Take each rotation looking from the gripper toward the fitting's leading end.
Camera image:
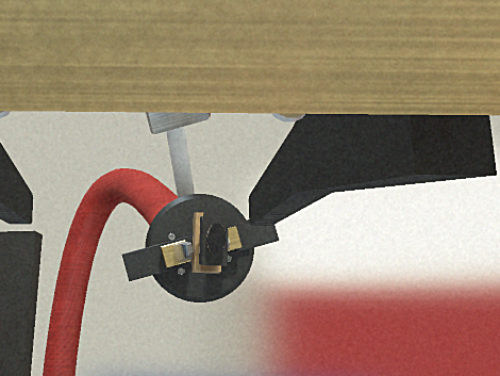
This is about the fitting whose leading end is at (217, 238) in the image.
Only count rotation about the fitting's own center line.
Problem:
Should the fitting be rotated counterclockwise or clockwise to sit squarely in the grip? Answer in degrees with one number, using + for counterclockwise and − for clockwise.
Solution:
-17
